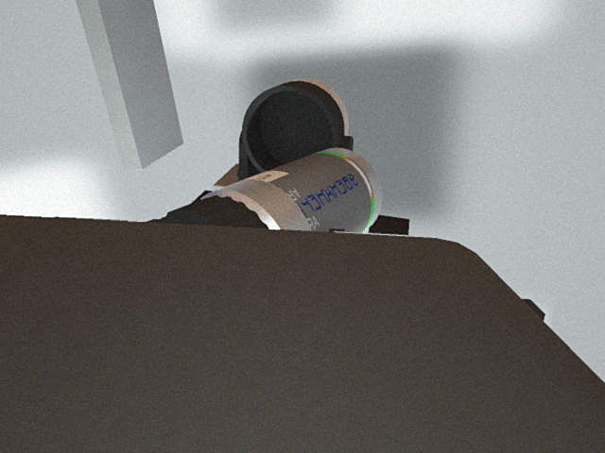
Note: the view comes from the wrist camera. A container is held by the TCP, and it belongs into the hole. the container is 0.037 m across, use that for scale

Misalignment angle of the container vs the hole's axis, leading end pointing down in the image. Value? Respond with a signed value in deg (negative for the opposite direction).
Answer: 3
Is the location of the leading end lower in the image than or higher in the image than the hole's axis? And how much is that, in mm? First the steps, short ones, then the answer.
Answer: Leading end at x=341, y=191, hole at x=288, y=138
Gap along the axis ≈ 14.1 mm
Pushed straight in, it lands at x=347, y=180
Its miss has a component of 37.0 px down in the image
Scale that way ≈ 2.18 px/mm
Offset = 37.0 / 2.18 = 17.0 mm
Final answer: Lower, 17.0 mm
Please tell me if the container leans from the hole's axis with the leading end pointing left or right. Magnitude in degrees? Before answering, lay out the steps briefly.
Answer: Leading end at x=341, y=191
30 mm back along its center line: x=303, y=214
If it were straight, that would be at x=326, y=223
The difference has a component of 24.3 px left
At about 2.82 px/mm, that's 24.3 / 2.82 = 8.6 mm
Its back end leans asin(8.6 / 30) = 17° that way, so its leading end points right
Final answer: Right, 17°
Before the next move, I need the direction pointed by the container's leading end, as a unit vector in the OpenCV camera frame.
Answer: [0.53, -0.33, 0.78]
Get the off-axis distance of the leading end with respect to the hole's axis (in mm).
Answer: 31.9 mm
